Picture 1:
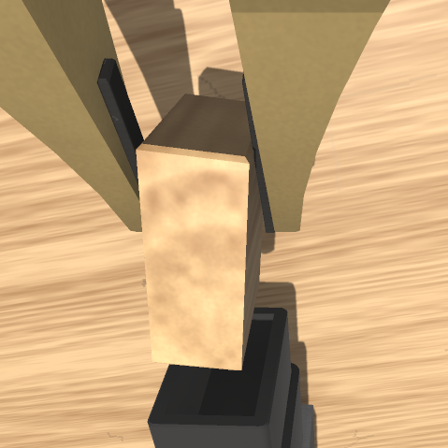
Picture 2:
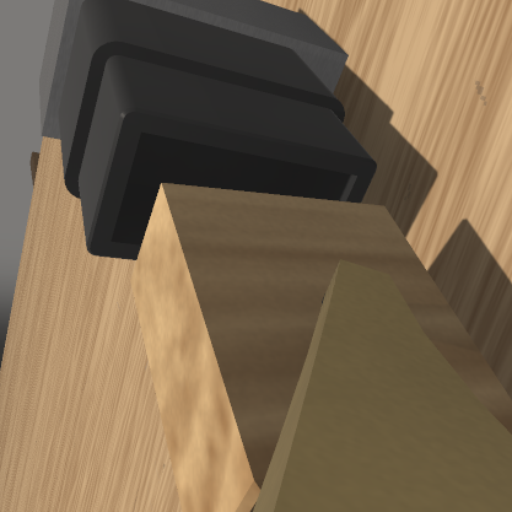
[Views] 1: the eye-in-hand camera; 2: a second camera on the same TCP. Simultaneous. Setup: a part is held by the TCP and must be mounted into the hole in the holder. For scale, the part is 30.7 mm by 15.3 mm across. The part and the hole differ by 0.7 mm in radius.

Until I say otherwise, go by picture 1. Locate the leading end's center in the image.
[211, 321]
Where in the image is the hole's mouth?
[224, 359]
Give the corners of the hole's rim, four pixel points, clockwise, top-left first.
[200, 312], [274, 313], [254, 416], [164, 414]
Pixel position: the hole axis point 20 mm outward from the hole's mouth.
[211, 276]
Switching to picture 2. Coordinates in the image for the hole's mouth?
[239, 207]
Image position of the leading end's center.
[261, 237]
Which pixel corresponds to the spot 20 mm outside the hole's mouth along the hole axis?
[281, 296]
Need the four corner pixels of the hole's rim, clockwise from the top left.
[141, 132], [357, 175], [316, 266], [110, 241]
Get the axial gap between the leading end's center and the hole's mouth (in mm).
9.7 mm
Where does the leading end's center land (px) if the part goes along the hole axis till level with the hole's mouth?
[242, 199]
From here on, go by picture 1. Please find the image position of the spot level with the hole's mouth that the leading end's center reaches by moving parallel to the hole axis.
[218, 358]
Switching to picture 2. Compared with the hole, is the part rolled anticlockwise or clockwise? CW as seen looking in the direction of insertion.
anticlockwise
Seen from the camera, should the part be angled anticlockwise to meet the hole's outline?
No
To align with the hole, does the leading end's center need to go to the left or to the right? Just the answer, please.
left
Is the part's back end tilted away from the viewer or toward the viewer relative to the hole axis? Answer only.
away
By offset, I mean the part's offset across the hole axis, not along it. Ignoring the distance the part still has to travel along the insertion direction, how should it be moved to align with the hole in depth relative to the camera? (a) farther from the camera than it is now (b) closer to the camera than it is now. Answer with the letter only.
a
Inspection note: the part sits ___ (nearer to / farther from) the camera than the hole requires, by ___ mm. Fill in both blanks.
Nearer to, 1.0 mm
